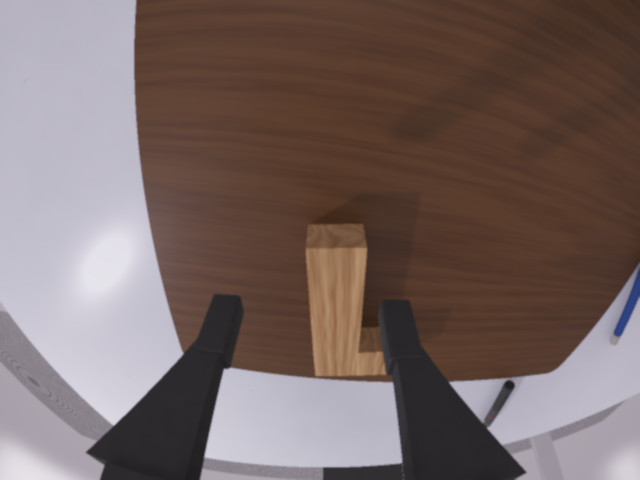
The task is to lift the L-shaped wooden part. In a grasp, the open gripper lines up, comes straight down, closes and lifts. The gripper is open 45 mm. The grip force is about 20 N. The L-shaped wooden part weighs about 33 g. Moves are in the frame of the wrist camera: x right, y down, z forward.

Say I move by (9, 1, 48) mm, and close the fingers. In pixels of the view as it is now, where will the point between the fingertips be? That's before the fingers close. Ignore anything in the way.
(333, 288)

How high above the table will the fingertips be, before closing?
8 mm

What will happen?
It's held firmly, and lifts cleanly.
